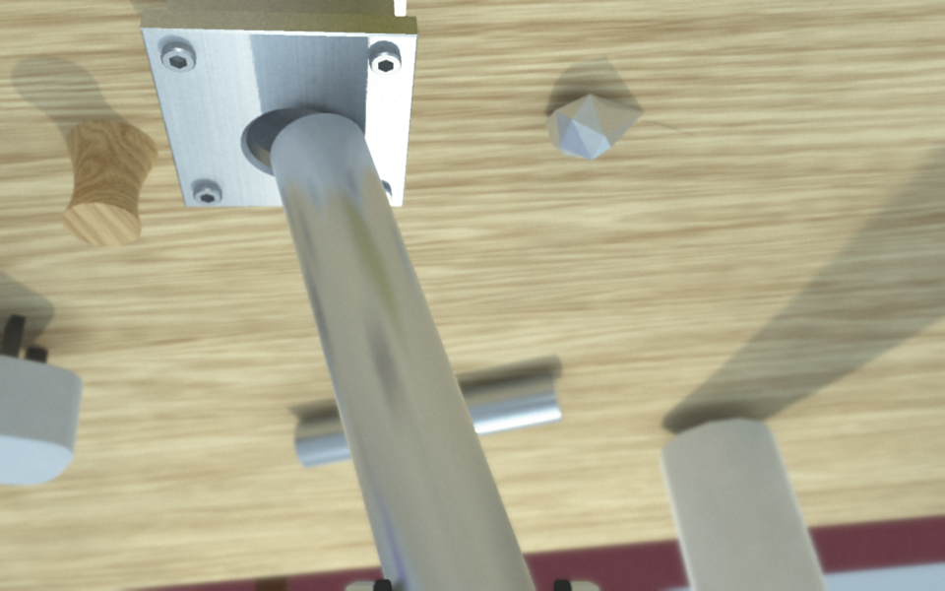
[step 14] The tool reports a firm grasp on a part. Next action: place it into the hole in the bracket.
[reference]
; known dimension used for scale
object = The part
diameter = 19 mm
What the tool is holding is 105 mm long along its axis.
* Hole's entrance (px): (297, 146)
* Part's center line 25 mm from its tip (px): (348, 242)
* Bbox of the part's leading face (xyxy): [270, 113, 366, 188]

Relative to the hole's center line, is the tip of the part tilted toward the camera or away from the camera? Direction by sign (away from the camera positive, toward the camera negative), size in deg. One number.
+10

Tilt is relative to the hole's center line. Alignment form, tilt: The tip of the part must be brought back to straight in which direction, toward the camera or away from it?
The tip must be brought back 10° toward the camera.
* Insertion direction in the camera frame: [-0.09, -0.86, 0.51]
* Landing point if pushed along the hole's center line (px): (318, 142)
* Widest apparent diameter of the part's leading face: 97 px
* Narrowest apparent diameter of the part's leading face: 73 px

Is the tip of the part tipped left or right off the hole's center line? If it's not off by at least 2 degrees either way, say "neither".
Left

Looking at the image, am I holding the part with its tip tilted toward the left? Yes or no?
Yes

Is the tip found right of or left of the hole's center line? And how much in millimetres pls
Right, 4 mm

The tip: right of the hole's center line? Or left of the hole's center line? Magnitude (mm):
Right, 4 mm
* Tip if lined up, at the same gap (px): (297, 156)

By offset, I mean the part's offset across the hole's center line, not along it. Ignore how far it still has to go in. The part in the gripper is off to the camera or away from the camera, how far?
To the camera, 1 mm.

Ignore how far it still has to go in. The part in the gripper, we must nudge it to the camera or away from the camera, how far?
Away from the camera, 1 mm.
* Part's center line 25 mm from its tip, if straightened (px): (319, 259)
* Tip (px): (319, 152)
